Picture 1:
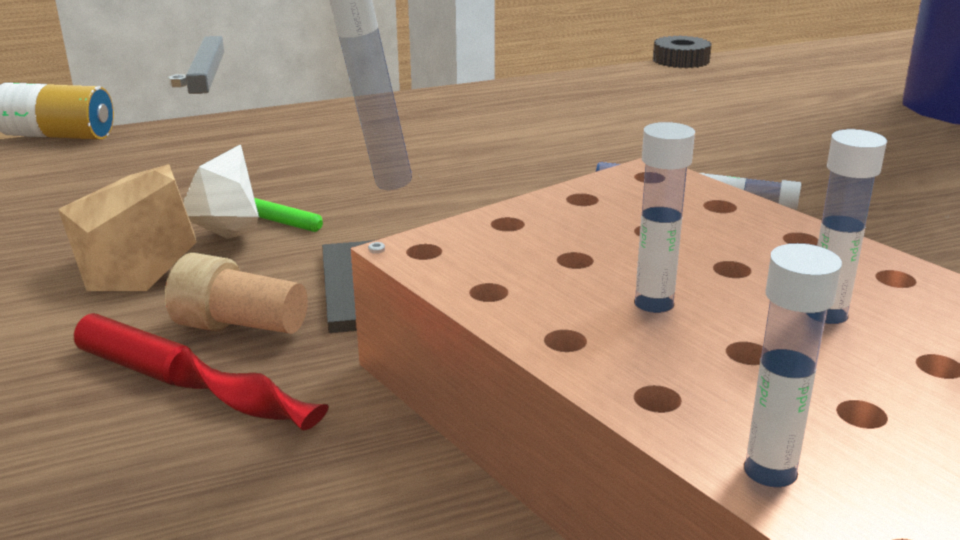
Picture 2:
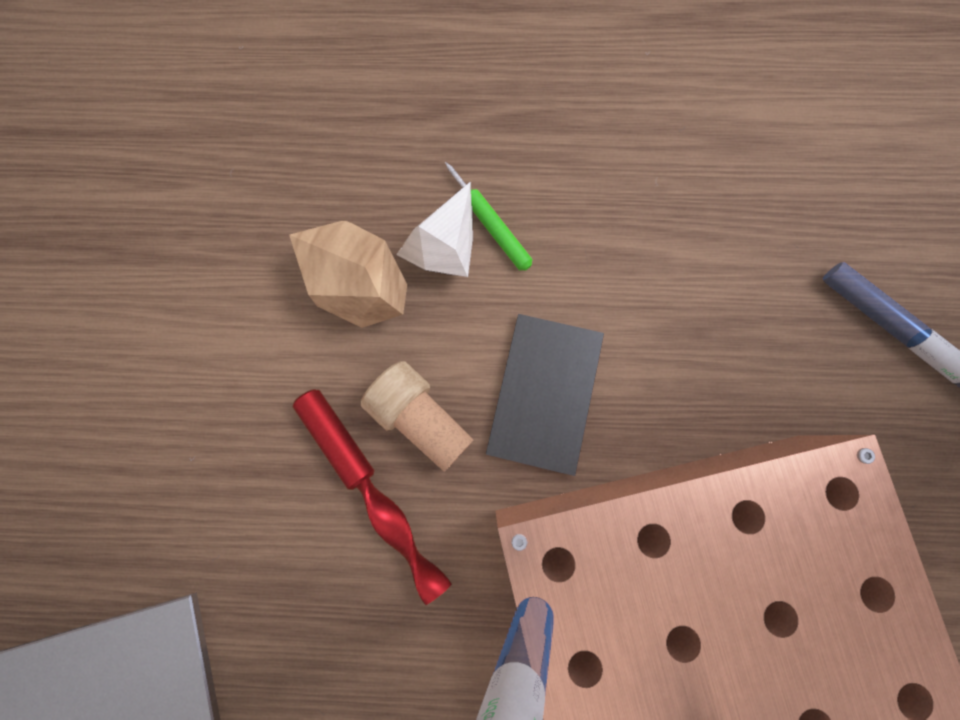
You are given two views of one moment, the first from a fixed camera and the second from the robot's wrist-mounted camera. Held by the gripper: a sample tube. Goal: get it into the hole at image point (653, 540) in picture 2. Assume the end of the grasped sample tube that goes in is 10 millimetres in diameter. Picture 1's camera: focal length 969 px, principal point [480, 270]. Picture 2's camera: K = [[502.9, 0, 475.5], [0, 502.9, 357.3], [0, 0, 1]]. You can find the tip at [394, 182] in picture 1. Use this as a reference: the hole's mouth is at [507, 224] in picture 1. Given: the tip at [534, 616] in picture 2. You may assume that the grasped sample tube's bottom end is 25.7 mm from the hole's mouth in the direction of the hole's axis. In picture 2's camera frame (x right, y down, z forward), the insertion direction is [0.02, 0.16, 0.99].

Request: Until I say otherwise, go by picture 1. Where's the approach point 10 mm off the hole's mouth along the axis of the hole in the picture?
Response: [507, 194]

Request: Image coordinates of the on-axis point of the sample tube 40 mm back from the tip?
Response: [359, 37]

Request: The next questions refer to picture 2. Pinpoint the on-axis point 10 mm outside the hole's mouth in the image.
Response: [665, 547]

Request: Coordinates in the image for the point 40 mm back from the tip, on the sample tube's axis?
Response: [517, 688]

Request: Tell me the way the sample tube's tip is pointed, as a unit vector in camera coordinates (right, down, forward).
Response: [0.19, 0.17, 0.97]

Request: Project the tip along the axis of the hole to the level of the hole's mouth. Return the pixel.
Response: [526, 587]

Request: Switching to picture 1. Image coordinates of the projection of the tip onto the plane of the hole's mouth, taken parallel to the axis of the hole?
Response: [399, 267]

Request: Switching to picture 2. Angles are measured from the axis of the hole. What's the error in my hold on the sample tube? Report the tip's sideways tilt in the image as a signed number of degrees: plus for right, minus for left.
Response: 10°

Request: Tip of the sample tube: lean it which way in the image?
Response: Left

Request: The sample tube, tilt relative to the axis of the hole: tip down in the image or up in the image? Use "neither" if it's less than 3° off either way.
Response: neither

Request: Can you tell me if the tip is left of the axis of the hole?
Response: Yes

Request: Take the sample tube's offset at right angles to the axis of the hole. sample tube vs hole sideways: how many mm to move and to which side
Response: 39.8 mm, right

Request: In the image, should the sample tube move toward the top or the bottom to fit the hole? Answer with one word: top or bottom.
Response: top

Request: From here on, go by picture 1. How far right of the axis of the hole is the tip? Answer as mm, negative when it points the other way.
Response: -31.9

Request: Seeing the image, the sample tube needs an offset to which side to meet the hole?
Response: The right
